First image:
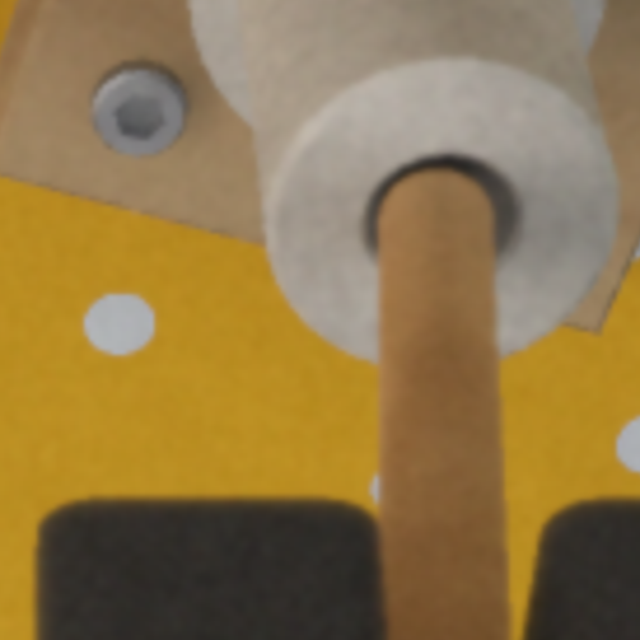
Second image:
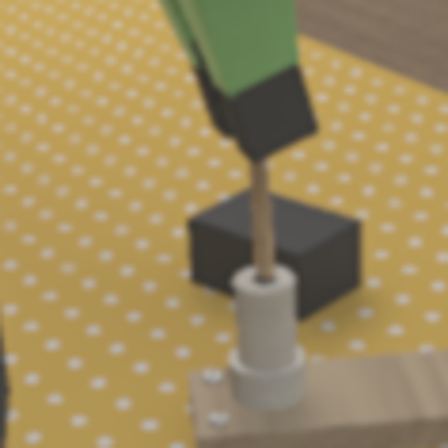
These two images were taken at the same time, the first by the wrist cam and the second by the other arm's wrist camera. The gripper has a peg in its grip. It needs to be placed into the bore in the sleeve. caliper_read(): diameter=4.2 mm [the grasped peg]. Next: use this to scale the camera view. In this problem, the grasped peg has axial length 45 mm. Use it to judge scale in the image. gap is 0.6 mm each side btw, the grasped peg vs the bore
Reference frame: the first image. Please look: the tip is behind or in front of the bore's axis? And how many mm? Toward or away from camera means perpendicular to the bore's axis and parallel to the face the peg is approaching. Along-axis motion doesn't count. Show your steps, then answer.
The first image: tip at (435, 216), bore at (443, 224)
The second image: tip at (265, 276), bore at (264, 278)
Let g be the gap along the axis, d the offset away from the first image's camera, and s the offset to the right in the first image
s ≈ -0.2 mm
In the first image it looks -0.4 mm out along the axis: 0.5 g + 0.87 d = -0.4
In the second image it looks 0.5 mm out along the axis: 0.89 g - 0.26 d - 0.37 s = 0.5
Solving: g = 0.3 mm, d = -0.6 mm
Answer: In front, 0.6 mm
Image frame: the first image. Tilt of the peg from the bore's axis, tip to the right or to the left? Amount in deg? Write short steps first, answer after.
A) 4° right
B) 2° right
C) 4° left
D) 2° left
Tip at (435, 216)
20 mm back along its center line: (442, 505)
If it were straight, that would be at (490, 509)
The difference has a component of 46.2 px to the left
At about 30.13 px/mm, that's 46.2 / 30.13 = 1.5 mm
Its tail end leans asin(1.5 / 20) = 4° that way, so its tip points to the right
Answer: A
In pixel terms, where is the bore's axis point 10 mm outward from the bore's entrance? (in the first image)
(468, 362)
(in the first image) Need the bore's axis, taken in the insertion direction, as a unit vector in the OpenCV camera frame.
[0.00, -0.61, 0.79]
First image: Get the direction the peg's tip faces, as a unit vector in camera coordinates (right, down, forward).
[0.08, -0.60, 0.79]
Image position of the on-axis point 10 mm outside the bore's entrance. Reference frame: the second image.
(262, 237)
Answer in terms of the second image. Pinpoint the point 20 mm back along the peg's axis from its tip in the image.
(260, 189)
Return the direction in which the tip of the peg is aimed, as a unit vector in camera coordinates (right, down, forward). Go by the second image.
[0.08, 0.89, 0.45]
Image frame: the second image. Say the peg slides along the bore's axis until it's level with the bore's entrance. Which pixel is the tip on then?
(265, 277)
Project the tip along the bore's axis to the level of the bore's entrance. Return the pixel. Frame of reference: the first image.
(435, 212)
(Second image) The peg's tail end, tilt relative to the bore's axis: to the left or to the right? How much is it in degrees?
Left, 1°
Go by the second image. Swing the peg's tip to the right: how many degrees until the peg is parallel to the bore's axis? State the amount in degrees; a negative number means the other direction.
-1
